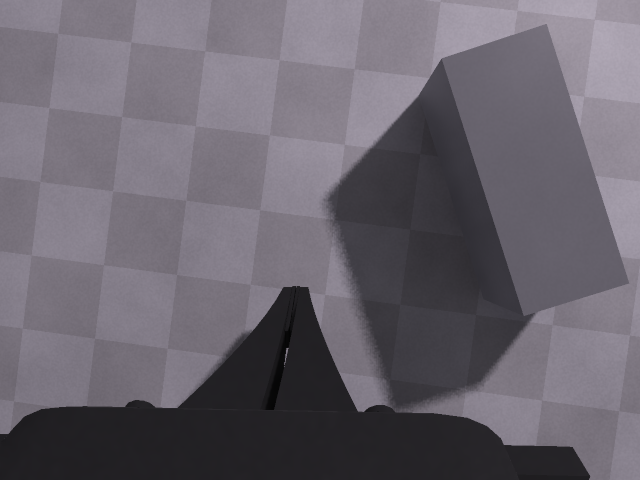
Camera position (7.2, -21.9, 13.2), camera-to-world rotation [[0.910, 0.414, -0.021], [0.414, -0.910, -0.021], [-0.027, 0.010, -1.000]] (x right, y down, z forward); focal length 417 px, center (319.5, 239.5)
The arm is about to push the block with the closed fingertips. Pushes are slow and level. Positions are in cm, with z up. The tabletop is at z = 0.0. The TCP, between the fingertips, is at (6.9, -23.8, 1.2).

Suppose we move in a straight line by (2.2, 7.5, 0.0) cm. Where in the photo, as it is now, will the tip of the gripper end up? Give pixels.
(475, 89)

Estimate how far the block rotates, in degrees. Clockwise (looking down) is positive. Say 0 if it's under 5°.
25
